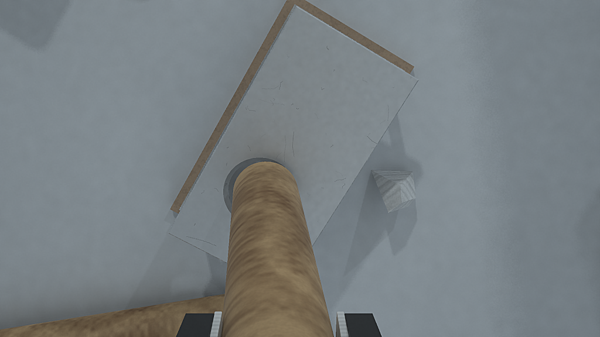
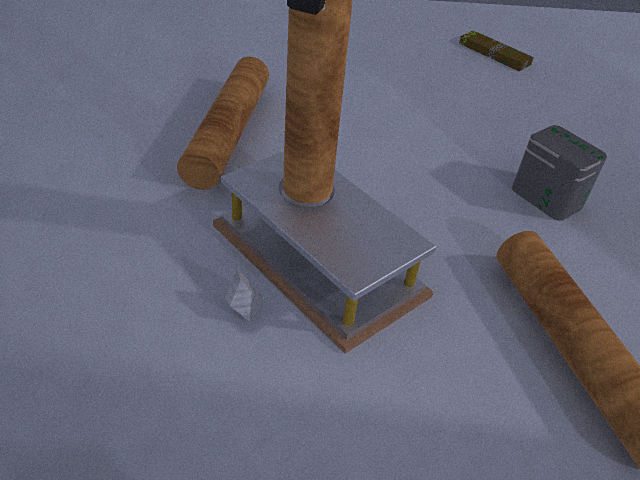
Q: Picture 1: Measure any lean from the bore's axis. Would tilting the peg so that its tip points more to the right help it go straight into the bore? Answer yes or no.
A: yes
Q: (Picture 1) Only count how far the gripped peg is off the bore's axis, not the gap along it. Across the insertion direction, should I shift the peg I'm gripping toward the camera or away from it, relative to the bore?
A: I should shift it away from the camera.
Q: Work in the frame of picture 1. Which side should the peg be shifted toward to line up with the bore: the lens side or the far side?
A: the far side
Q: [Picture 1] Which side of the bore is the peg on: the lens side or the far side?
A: the lens side
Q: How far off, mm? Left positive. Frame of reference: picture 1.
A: -2.1 mm
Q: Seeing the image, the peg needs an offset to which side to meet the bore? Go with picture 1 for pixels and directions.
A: The left
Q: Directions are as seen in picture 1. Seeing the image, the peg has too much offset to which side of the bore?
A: The right
